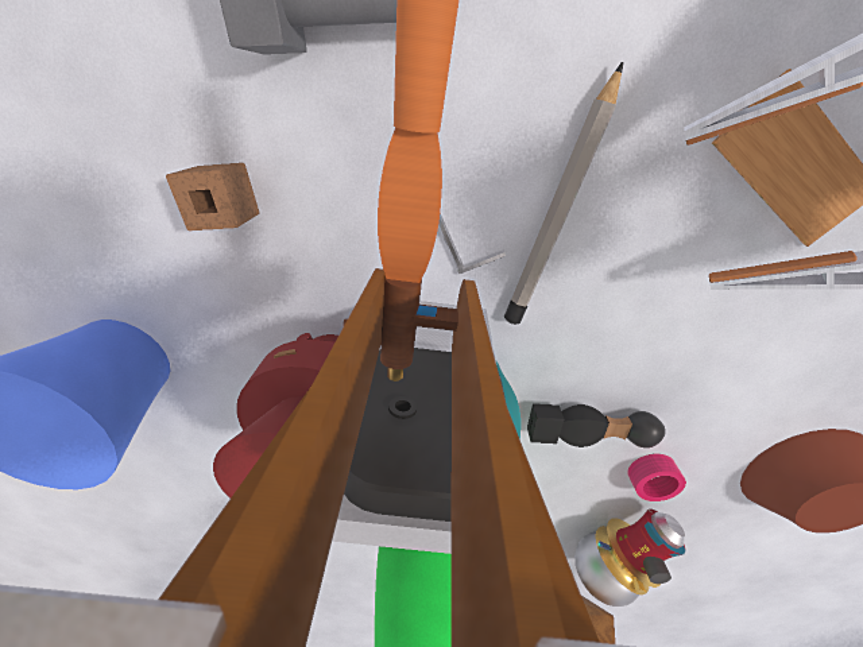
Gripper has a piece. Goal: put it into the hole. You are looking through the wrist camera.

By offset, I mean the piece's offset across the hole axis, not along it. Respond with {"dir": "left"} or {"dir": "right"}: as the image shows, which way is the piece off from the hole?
{"dir": "left"}

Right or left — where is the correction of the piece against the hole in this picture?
Right

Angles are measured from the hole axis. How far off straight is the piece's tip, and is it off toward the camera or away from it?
3°, away from the camera

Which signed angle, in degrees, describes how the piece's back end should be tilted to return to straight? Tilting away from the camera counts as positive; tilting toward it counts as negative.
+3°

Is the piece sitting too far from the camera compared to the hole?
No
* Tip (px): (395, 376)
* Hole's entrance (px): (402, 405)
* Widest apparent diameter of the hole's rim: 16 px
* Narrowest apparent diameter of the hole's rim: 11 px
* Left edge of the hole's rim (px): (394, 405)
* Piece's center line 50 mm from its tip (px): (413, 164)
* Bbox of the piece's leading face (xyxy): [387, 371, 402, 381]
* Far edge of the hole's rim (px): (403, 400)
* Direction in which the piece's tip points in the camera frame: [-0.12, 0.82, 0.56]
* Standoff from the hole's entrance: 10.7 mm
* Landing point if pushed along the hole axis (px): (392, 407)
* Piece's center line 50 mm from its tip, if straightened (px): (414, 162)
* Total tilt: 3°
